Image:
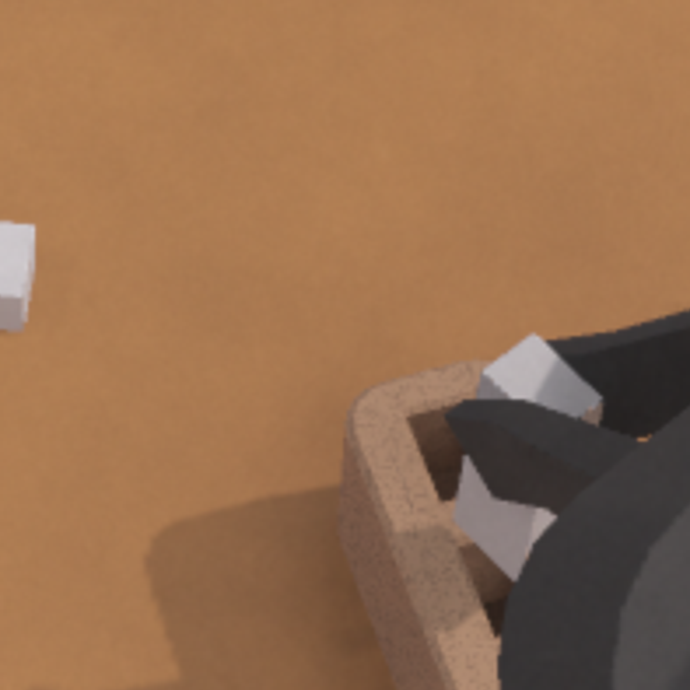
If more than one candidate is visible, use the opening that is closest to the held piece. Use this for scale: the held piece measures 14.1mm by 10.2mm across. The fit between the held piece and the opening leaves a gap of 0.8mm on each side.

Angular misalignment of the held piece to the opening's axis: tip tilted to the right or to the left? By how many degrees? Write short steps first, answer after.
Tip at (510, 534)
30 mm back along its center line: (534, 424)
If it were straight, that would be at (526, 426)
The difference has a component of 7.8 px to the right
At about 7.2 px/mm, that's 7.8 / 7.2 = 1.1 mm
Its top leans asin(1.1 / 30) = 2° that way, so its tip points to the left
So: 2° left
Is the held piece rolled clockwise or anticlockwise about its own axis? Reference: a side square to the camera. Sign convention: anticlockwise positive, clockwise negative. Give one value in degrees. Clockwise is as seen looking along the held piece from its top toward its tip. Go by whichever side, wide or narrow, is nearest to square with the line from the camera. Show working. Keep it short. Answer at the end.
Across its tip, its midline runs from (477, 501) to (544, 567)
Square to the camera, that would run from (463, 523) to (558, 545)
So it's rolled about 36° clockwise
So: -36
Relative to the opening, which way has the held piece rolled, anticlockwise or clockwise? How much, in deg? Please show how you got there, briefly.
Across its tip, its midline runs from (477, 501) to (544, 567)
Matched to the opening, that would run from (494, 494) to (527, 575)
So it's rolled about 23° anticlockwise
So: 23° anticlockwise
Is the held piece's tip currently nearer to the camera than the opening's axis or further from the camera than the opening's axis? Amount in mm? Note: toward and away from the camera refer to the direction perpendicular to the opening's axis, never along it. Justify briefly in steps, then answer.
Tip at (510, 534), opening at (514, 578)
Gap along the axis ≈ 8.6 mm
Pushed straight in, it lands at (506, 564)
Its miss has a component of 13.2 px further from the camera
Scale that way ≈ 5.98 px/mm
Offset = 13.2 / 5.98 = 2.2 mm
So: 2.2 mm further
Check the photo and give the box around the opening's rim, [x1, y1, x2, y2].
[458, 523, 571, 634]
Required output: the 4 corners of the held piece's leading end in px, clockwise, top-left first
(452, 520), (502, 483), (569, 548), (518, 587)
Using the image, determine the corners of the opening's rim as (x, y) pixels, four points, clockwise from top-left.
(458, 544), (533, 523), (571, 613), (495, 634)
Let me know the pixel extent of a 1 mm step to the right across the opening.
6.9
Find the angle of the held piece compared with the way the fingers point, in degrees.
37
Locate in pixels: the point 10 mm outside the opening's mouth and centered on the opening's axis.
(519, 544)
